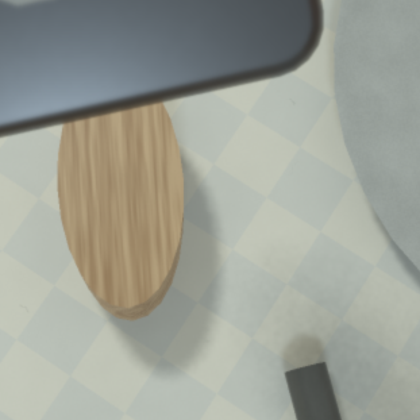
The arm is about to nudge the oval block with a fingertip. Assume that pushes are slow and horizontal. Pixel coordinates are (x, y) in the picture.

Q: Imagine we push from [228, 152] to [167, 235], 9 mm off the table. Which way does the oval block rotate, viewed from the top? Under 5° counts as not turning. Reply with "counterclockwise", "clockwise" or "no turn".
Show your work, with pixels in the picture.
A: In the picture, it goes mostly down.
The center of mass is at [123, 194]. Projected to the push's height, it's at [124, 200].
The push's line passes right of the center of mass.
Pushing down, right of the center of mass, turns it clockwise.
Answer: clockwise
